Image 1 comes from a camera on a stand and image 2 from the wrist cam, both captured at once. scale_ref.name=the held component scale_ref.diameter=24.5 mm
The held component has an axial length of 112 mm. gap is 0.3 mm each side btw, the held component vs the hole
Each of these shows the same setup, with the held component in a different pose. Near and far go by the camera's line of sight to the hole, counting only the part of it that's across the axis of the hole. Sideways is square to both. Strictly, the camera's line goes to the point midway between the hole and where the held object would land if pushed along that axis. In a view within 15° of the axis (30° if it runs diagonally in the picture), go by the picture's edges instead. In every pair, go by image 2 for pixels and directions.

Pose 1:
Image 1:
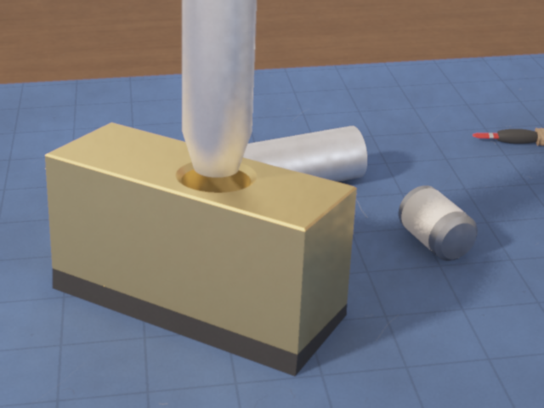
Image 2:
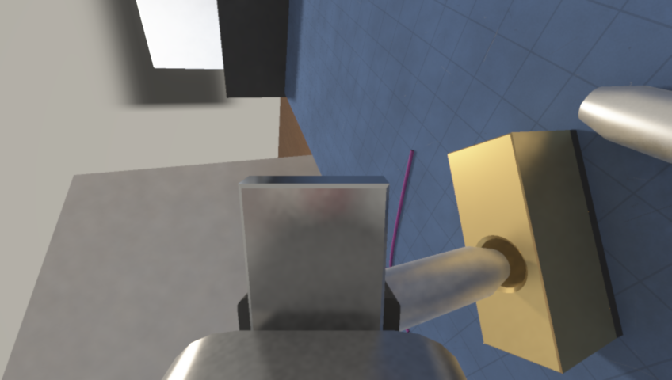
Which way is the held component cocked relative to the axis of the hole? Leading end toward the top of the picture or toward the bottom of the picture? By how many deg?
0°
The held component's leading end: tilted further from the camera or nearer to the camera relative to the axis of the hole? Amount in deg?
0°
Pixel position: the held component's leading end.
(494, 264)
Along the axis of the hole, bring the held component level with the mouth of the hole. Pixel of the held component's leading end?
(498, 263)
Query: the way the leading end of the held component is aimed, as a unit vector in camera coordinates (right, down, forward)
[0.90, -0.11, 0.42]
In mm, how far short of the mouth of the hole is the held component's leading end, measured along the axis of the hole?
2.9 mm

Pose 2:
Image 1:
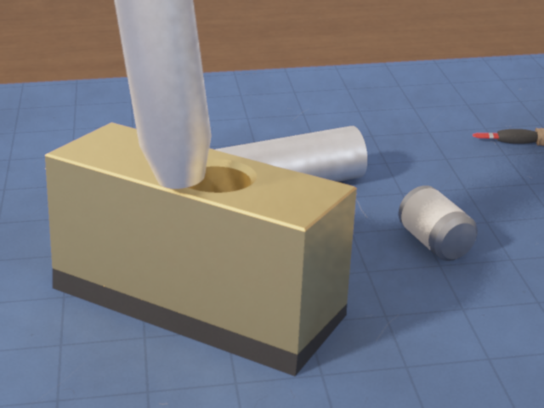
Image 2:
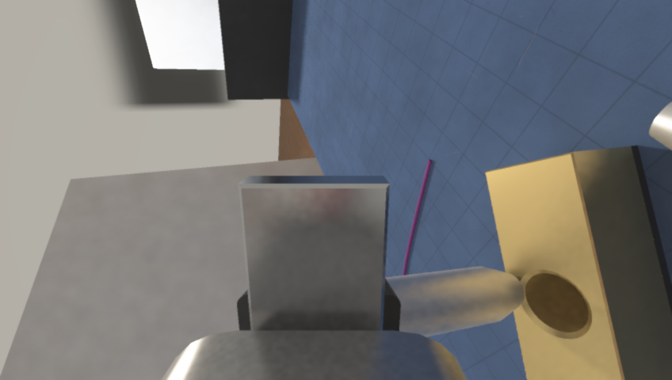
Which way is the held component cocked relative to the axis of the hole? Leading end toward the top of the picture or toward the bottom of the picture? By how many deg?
8° down
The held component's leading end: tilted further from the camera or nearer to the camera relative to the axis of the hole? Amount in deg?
0°
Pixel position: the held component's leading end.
(508, 289)
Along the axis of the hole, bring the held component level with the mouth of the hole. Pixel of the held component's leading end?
(513, 287)
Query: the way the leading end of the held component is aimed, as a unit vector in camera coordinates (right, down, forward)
[0.94, 0.00, 0.35]
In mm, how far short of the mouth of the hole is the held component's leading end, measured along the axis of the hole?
3.8 mm

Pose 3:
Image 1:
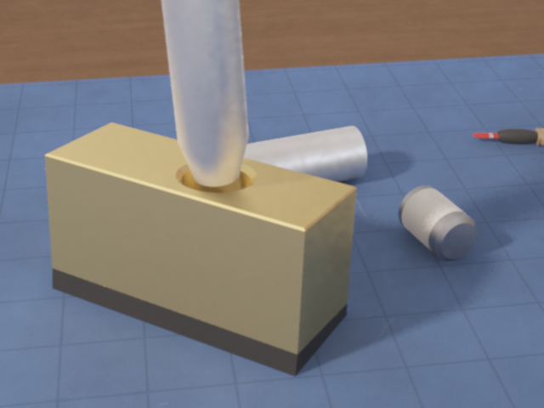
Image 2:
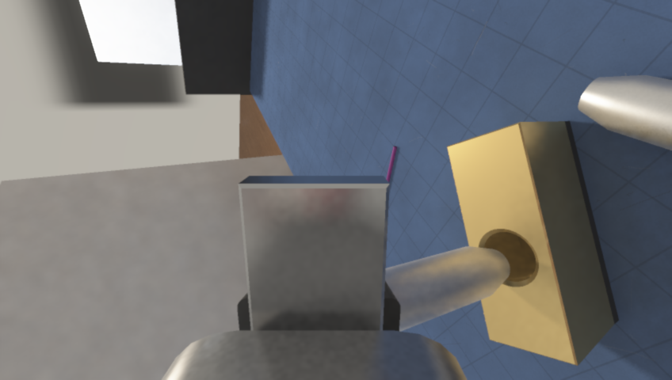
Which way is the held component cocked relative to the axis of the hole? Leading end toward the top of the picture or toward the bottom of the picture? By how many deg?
5° down
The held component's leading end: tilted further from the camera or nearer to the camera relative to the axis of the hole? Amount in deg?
5° nearer
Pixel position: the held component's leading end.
(494, 264)
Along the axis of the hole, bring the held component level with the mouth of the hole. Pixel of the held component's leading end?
(497, 263)
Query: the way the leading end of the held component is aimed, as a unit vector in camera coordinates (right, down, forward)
[0.90, -0.11, 0.42]
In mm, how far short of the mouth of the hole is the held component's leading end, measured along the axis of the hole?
2.7 mm
